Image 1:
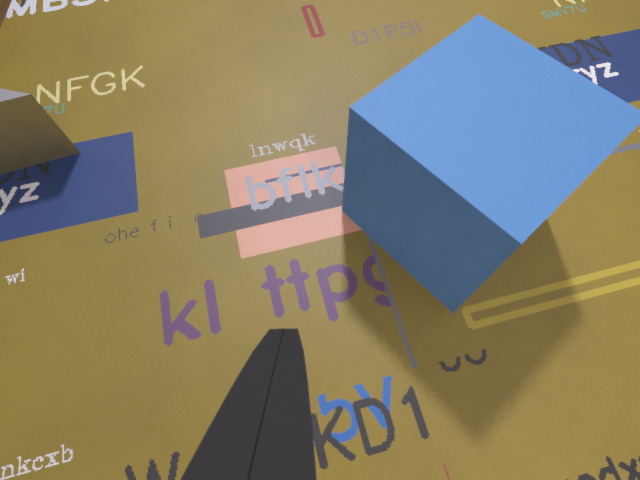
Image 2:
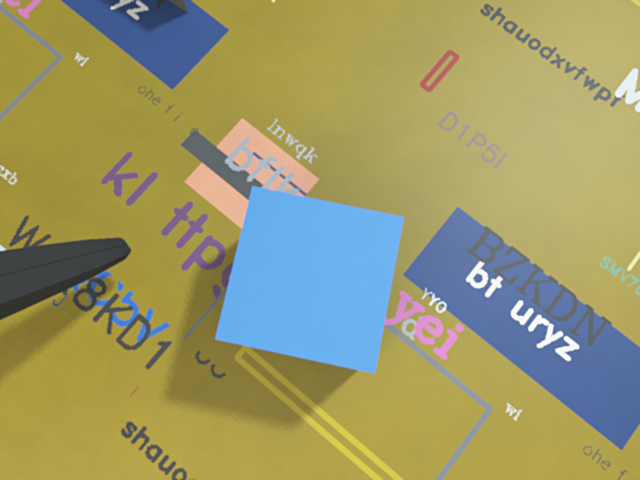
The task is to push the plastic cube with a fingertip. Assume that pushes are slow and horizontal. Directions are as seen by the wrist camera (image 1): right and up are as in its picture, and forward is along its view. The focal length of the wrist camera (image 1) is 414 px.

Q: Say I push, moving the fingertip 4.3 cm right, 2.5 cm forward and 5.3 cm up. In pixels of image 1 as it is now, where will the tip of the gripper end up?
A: (426, 151)

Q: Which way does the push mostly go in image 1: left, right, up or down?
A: up

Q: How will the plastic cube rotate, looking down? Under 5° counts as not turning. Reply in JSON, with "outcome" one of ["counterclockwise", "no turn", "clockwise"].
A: {"outcome": "clockwise"}
